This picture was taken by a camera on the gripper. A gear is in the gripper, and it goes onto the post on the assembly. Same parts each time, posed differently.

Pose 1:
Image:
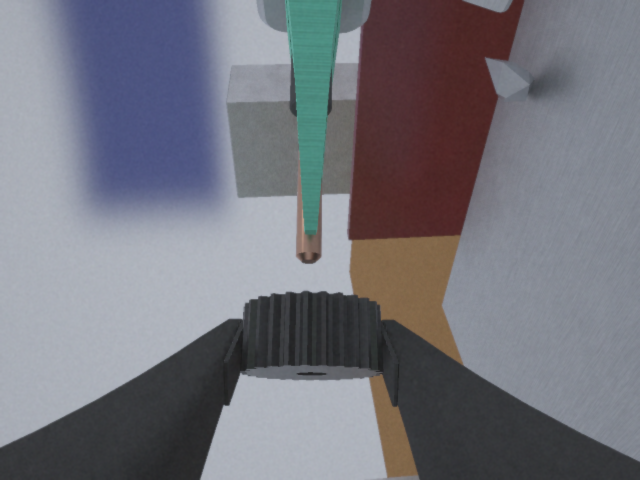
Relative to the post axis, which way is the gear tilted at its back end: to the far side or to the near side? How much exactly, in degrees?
0°
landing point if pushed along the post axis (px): x=312, y=278
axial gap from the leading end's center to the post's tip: 10.5 mm

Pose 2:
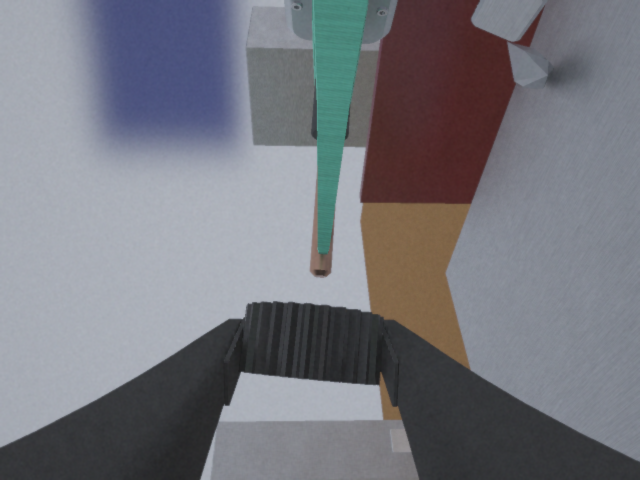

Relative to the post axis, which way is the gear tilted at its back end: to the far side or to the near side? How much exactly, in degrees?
0°
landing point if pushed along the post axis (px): x=318, y=269
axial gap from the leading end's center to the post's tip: 14.2 mm

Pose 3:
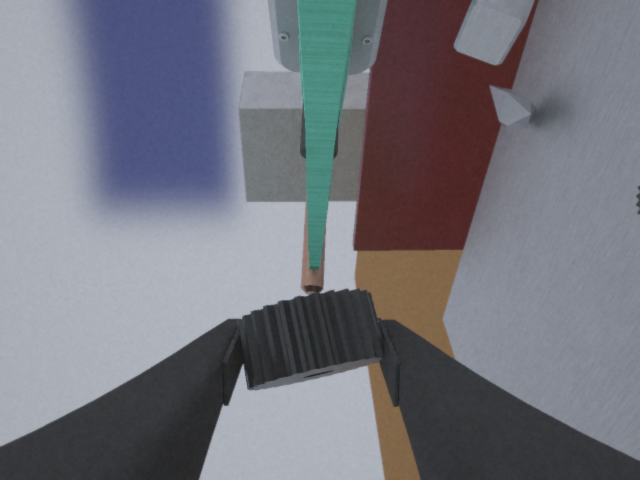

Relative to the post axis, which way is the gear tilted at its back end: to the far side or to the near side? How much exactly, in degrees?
2° to the far side
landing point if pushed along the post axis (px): x=305, y=289
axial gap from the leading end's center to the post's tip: 7.1 mm

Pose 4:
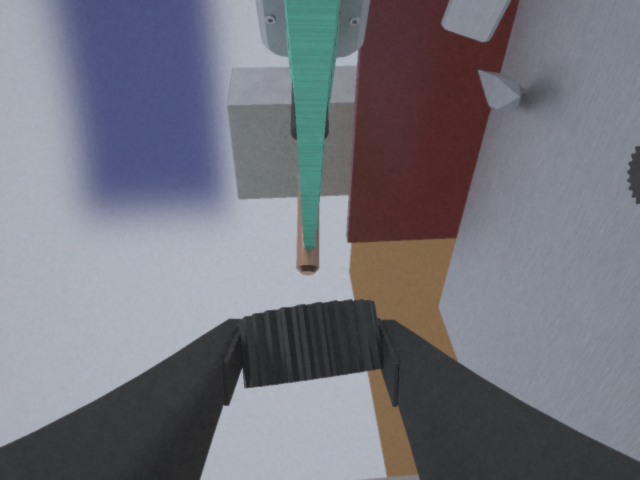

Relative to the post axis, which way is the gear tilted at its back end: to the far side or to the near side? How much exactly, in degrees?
6° to the far side
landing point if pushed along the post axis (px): x=307, y=271
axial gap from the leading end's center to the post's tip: 13.9 mm

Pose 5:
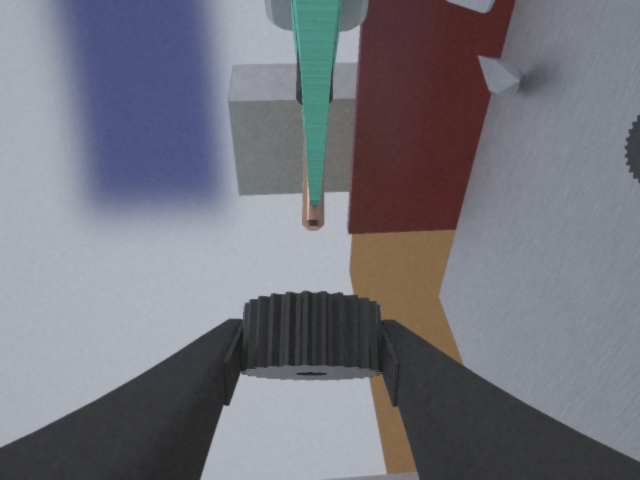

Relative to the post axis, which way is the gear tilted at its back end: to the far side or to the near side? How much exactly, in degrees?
0°
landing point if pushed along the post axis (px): x=313, y=228
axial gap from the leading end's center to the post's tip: 28.8 mm

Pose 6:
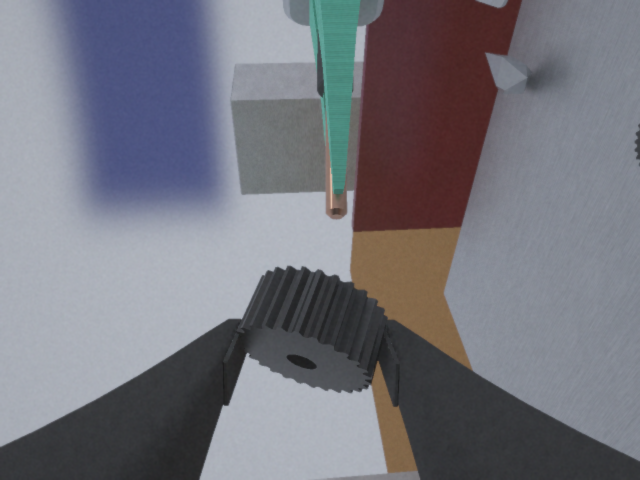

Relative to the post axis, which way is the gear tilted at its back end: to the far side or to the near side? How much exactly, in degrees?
13° to the near side
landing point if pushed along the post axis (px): x=322, y=217
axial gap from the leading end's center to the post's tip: 32.2 mm

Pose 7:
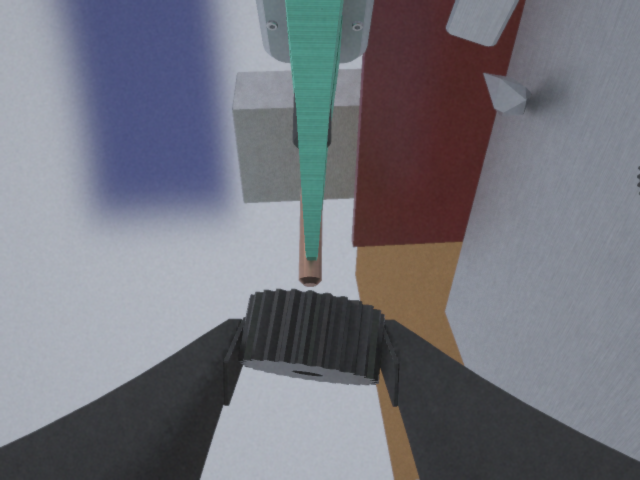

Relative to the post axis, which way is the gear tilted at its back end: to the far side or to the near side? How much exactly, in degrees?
0°
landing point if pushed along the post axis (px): x=316, y=286
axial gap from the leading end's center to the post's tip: 7.8 mm

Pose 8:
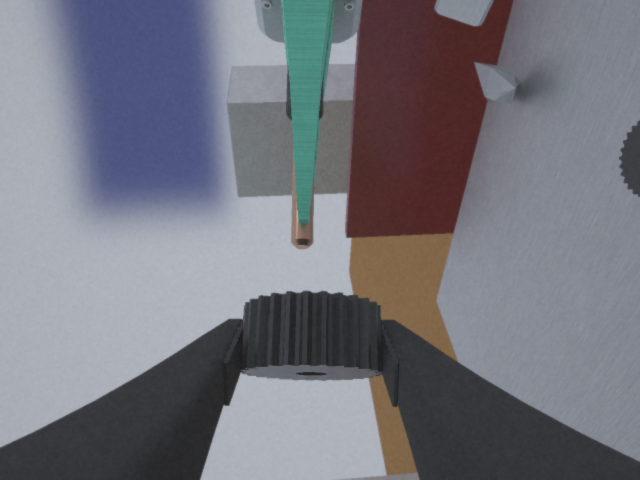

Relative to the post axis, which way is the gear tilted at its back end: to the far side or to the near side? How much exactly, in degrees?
0°
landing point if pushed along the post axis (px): x=313, y=245
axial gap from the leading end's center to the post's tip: 22.3 mm
